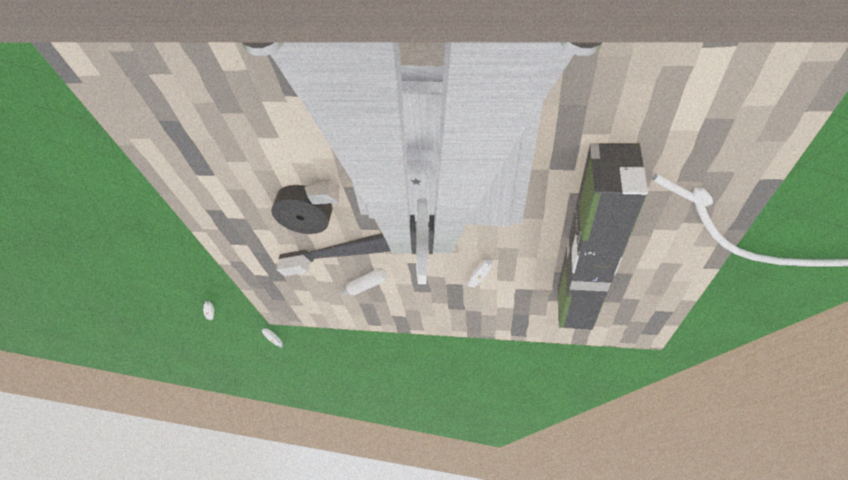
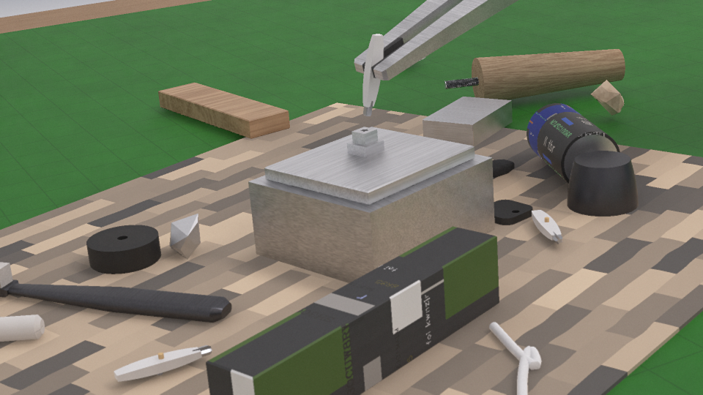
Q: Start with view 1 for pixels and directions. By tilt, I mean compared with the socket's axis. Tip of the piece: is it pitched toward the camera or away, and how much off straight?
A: Away, 10°
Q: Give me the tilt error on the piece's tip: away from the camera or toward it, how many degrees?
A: Away from the camera, 10°
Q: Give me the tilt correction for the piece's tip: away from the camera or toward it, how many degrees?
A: Toward the camera, 10°
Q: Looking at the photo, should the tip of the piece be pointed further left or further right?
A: It should be pointed further right.
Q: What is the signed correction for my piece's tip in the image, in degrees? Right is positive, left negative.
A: 6°
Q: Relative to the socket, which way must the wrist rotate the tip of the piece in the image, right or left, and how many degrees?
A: Right, 6 degrees
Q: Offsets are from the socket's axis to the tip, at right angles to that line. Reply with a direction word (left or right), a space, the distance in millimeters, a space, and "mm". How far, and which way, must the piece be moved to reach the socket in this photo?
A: left 3 mm
